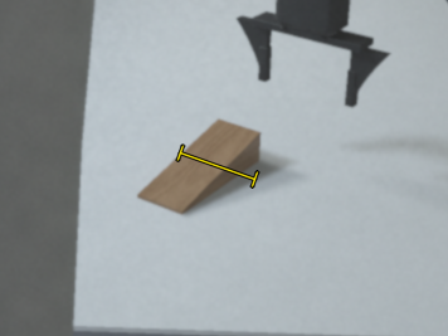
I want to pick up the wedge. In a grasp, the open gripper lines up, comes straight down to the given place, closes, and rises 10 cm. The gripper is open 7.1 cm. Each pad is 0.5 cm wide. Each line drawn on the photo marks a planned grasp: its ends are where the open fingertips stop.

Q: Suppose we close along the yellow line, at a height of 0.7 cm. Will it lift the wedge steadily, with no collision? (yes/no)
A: yes
